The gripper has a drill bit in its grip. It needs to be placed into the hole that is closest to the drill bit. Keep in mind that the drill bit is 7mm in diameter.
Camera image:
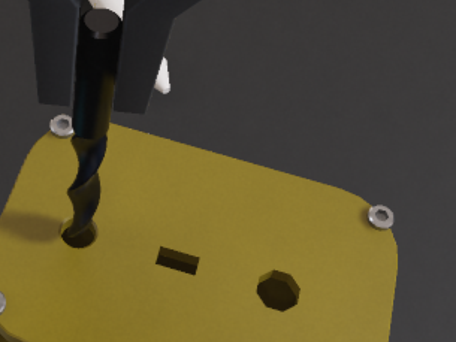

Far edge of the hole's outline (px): [79, 216]
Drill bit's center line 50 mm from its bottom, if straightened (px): [93, 88]
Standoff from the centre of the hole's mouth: 4.0 mm
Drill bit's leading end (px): [79, 226]
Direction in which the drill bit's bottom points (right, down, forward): [-0.12, 0.64, 0.76]

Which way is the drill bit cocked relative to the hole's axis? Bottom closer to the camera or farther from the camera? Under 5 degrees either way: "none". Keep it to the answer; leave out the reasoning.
none

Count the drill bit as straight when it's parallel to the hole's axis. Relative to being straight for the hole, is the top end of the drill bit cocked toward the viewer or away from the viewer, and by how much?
Away from the viewer, 3°
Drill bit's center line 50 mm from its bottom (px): [95, 76]
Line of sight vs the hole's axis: 28 degrees
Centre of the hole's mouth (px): [78, 231]
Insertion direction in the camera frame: [-0.11, 0.60, 0.79]
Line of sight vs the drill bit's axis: 32 degrees

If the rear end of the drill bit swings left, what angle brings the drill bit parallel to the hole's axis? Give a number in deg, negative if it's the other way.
0
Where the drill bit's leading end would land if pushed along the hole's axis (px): [78, 235]

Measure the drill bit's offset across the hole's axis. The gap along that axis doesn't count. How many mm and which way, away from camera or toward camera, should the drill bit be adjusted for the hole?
1.0 mm away from the camera.

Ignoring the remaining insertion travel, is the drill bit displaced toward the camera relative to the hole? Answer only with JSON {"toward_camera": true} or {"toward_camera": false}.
{"toward_camera": true}
